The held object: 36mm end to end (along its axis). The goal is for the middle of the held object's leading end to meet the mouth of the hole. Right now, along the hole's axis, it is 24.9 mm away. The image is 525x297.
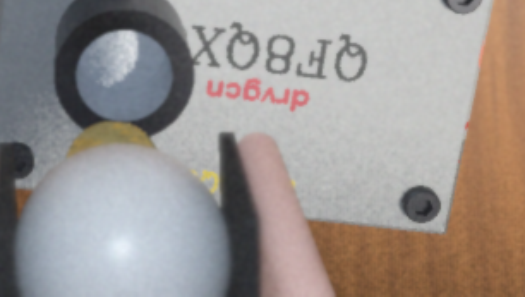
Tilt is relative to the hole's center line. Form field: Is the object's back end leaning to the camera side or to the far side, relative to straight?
The back end leans 6.3° to the camera side.
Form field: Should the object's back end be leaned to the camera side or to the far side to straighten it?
The back end should be leaned 6.3° to the far side.
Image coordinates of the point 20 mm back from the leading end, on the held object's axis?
[119, 233]
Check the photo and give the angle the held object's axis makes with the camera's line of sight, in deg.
19.7
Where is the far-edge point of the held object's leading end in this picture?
[117, 212]
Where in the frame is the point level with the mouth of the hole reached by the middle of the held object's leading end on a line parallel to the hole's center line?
[105, 87]
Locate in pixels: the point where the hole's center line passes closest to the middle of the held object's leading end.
[134, 153]
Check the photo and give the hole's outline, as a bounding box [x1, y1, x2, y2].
[76, 30, 172, 121]
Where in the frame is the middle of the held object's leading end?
[112, 166]
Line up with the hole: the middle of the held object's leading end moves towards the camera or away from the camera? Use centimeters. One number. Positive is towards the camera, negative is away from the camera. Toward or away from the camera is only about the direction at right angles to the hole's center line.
0.15
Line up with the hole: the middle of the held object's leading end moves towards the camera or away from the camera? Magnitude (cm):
0.15 cm towards
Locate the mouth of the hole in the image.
[124, 76]
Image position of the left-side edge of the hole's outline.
[76, 81]
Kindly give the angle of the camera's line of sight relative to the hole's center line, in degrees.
21.8
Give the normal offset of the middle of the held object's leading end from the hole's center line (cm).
0.31
